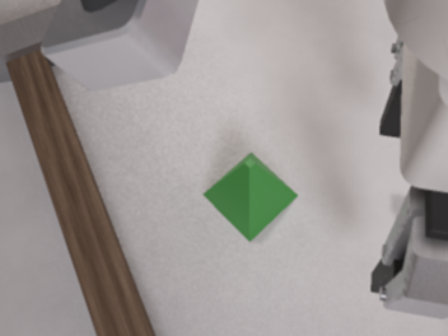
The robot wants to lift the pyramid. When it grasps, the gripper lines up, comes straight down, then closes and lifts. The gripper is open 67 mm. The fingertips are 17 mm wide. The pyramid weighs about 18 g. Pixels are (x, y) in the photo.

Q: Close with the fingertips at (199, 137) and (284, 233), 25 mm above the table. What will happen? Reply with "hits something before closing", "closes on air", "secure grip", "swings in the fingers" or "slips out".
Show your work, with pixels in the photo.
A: Way in: clear.
The fingers overlap it by 15 mm from their tips.
Width at the pads: 15 mm
Once gripped, the pads press on it about 25° from head-on.
Weight: about 18 g
Center of mass: (250, 186), 3 mm horizontally from the middle of where it's gripped
The pads can hold that.
Answer: secure grip
